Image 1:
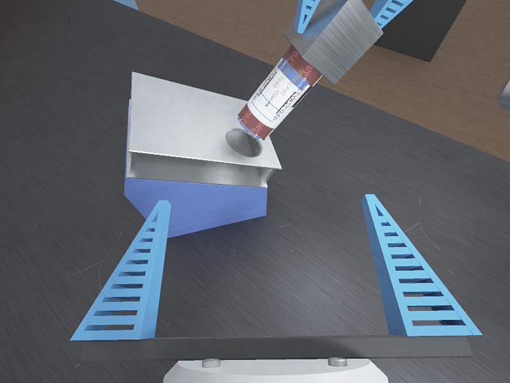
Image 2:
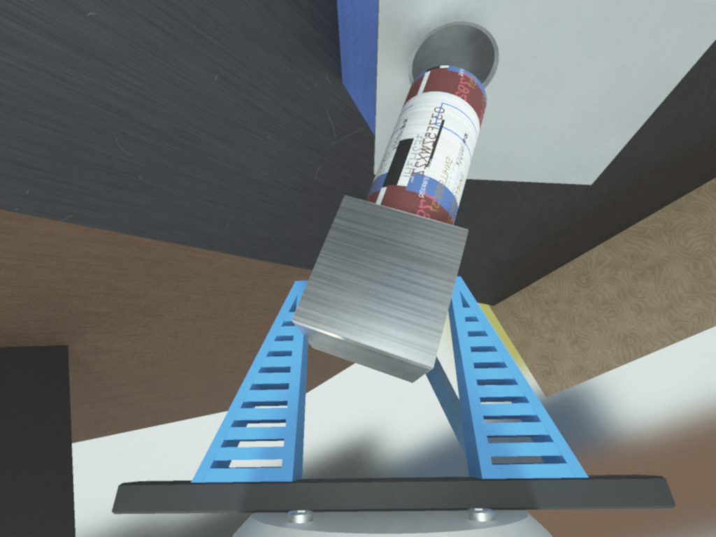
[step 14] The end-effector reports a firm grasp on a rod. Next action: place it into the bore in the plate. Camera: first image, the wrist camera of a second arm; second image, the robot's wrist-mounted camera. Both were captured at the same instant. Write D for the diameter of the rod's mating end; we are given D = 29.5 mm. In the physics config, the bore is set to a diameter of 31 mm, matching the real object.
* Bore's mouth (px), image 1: (244, 142)
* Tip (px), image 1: (252, 126)
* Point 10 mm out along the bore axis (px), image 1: (249, 133)
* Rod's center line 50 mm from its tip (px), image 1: (295, 74)
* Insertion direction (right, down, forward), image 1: [-0.42, 0.58, 0.70]
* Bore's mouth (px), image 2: (452, 68)
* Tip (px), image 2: (446, 101)
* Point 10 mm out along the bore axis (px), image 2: (453, 85)
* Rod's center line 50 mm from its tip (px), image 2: (410, 208)
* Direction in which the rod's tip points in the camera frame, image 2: [0.33, -0.87, 0.36]
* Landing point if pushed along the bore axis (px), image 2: (445, 78)
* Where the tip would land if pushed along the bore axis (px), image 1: (245, 139)
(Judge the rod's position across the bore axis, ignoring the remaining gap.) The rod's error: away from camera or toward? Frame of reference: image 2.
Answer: Away from the camera.
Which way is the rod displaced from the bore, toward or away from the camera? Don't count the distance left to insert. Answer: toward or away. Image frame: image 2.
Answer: away
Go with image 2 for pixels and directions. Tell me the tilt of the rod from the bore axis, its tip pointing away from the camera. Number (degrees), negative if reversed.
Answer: -0.1
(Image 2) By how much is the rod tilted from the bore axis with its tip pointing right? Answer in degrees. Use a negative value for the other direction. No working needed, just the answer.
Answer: 15.0
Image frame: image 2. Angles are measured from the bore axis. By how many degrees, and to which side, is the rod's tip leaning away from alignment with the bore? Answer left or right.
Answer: 15.0 degrees, right
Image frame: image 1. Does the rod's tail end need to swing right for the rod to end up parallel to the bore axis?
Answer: No
